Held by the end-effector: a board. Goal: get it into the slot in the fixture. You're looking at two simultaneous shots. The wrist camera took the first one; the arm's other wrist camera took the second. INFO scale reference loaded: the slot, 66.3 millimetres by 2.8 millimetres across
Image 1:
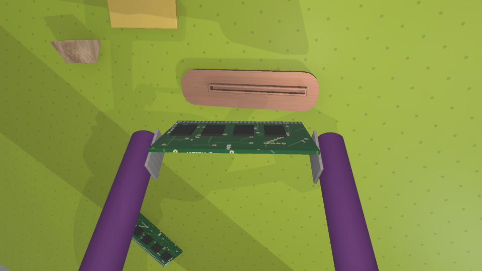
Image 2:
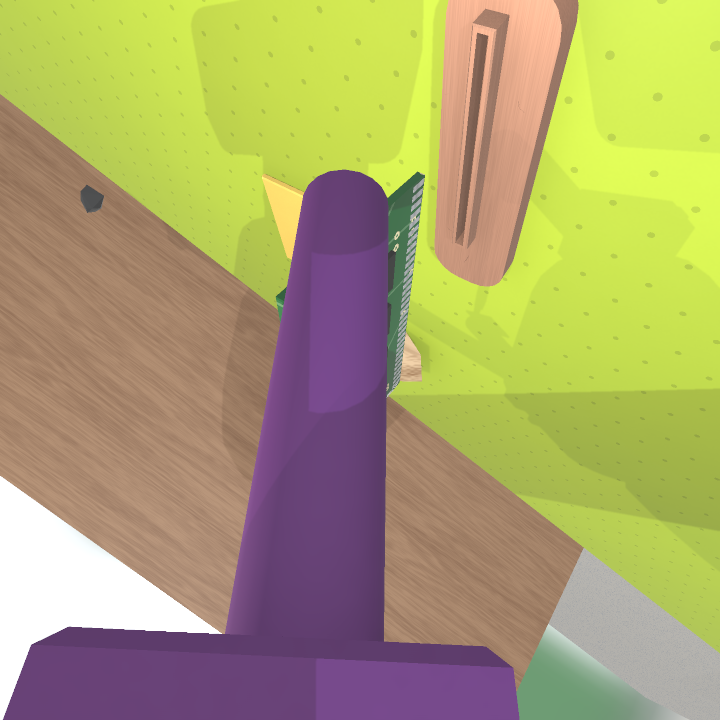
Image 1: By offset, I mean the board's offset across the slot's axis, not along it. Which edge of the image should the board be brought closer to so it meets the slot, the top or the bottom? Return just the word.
top
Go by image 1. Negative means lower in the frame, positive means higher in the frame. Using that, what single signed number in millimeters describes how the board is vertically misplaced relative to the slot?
-9.2 mm
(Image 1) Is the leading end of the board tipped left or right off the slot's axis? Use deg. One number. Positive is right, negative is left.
-11
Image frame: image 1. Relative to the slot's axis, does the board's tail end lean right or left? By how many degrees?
right, 11 degrees
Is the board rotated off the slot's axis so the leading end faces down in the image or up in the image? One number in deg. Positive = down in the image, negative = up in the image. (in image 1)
1
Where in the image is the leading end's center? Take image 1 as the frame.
(238,122)
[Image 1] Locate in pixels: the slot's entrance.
(255,90)
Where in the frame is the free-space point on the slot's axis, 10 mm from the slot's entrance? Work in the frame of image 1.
(252,92)
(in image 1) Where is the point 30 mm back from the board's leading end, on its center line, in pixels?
(234,143)
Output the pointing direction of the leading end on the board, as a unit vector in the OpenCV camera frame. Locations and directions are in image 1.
[0.05, -0.34, 0.94]
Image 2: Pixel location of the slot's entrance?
(468,161)
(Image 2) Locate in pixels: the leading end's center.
(407,299)
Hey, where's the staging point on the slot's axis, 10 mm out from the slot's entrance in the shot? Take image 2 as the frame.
(449,185)
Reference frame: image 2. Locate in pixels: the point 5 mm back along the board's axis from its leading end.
(395,312)
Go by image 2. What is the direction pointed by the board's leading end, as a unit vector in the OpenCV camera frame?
[0.58, -0.65, 0.49]
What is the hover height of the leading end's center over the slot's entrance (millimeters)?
45.9 mm
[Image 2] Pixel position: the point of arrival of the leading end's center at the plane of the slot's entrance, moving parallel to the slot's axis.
(500,173)
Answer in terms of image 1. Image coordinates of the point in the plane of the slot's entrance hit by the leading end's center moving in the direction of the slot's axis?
(255,103)
